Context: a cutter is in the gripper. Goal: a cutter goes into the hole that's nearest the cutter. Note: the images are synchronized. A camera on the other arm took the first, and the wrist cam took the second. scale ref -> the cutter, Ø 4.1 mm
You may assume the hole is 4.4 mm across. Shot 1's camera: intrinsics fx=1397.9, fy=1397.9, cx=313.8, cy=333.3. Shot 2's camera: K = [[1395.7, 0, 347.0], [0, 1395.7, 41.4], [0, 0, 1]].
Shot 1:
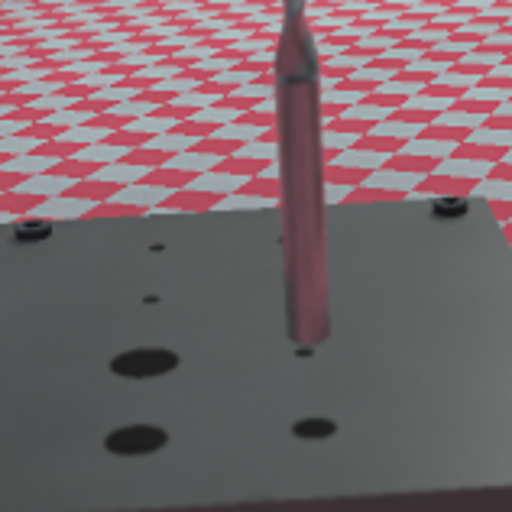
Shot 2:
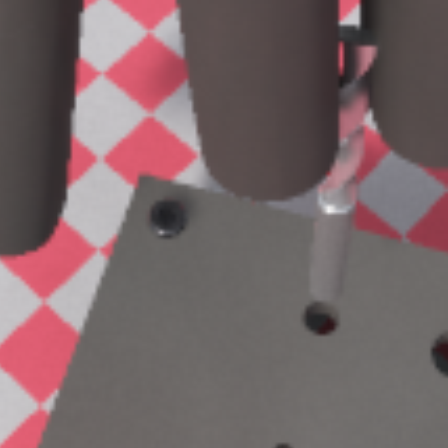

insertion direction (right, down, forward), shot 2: [-0.06, 0.53, 0.85]
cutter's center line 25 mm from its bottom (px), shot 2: [337, 194]
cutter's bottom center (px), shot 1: [308, 337]
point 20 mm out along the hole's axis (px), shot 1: [305, 233]
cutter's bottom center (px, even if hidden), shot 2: [326, 287]
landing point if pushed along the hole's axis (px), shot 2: [322, 317]
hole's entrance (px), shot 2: [321, 317]
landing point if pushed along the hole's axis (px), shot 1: [312, 429]
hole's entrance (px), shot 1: [314, 428]
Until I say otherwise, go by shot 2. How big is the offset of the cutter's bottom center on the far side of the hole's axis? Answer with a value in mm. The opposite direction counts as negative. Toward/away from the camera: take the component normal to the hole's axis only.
0
